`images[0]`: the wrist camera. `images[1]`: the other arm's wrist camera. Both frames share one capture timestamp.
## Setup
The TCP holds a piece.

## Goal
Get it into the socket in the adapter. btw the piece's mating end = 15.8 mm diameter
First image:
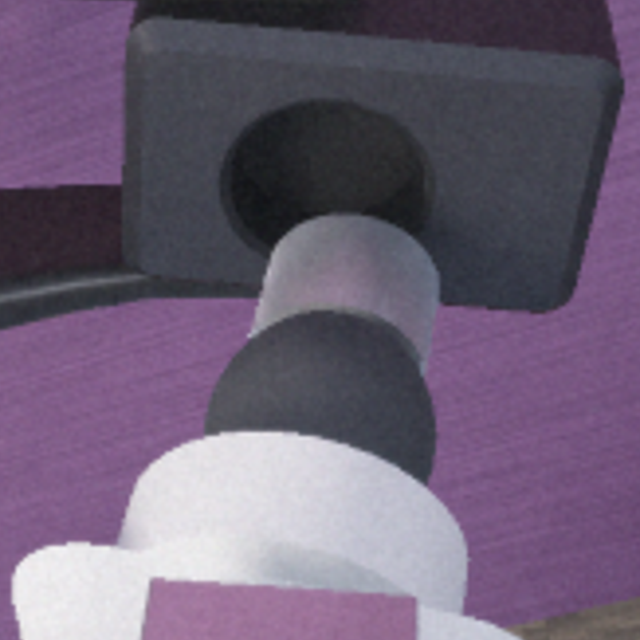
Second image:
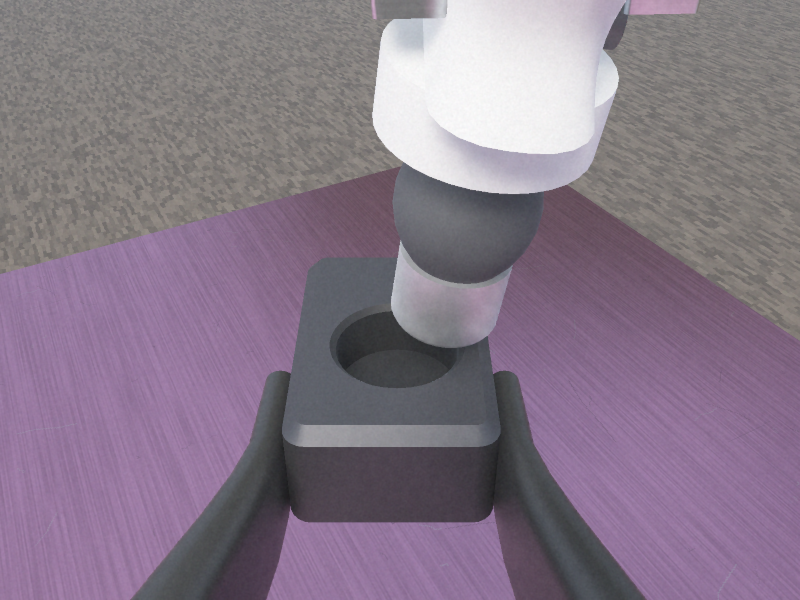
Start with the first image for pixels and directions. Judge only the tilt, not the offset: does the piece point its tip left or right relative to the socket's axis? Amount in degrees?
7° right
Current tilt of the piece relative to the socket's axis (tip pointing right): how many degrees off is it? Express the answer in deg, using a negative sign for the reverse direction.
7
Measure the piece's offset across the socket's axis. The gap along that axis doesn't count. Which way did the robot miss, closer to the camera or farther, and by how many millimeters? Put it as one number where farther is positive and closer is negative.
+7 mm
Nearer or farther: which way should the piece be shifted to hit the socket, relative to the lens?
Nearer
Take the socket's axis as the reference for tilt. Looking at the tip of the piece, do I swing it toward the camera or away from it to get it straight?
Away
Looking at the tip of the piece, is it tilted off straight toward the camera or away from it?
Toward
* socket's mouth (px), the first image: (326, 190)
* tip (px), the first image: (355, 274)
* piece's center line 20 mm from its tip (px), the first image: (319, 439)
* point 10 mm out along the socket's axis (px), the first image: (323, 257)
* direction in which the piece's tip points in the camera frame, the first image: [0.19, -0.70, 0.68]
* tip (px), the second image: (443, 310)
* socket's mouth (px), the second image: (397, 342)
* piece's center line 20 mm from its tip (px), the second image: (467, 200)
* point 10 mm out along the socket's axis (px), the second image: (397, 286)
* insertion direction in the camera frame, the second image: [0.00, 0.81, 0.58]
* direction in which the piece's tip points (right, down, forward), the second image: [-0.12, 0.73, 0.67]
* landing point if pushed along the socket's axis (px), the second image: (442, 328)
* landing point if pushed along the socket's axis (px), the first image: (355, 252)
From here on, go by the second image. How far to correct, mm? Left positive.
7 mm
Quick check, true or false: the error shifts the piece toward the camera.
False
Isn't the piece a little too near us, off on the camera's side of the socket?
No
